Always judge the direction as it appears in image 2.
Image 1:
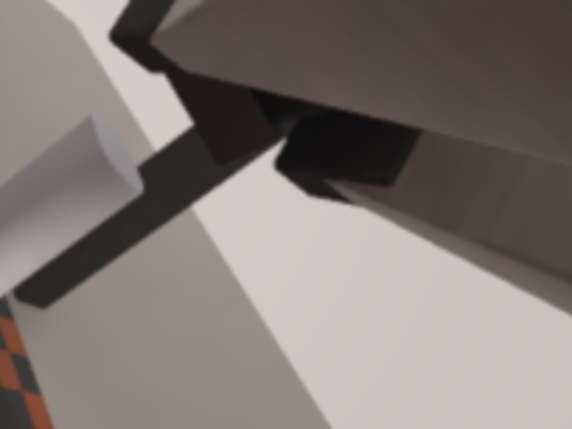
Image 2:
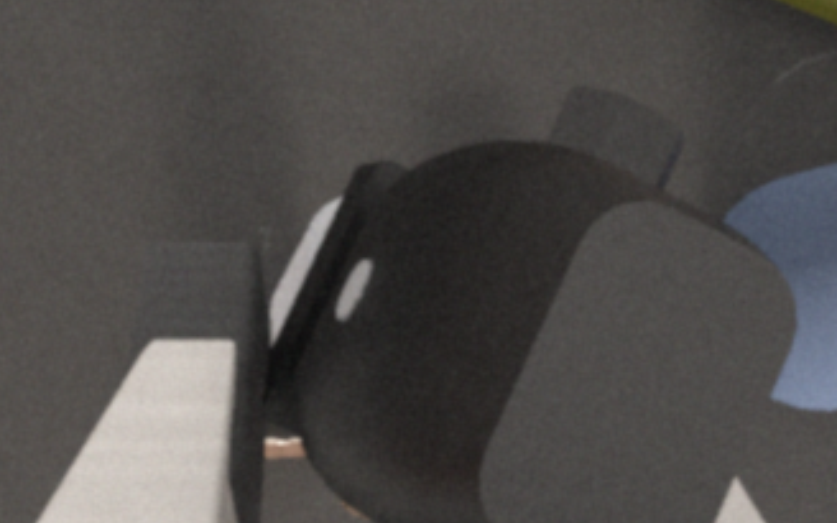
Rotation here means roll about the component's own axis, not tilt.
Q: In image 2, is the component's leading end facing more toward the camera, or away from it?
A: away
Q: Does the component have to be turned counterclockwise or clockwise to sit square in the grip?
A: counterclockwise
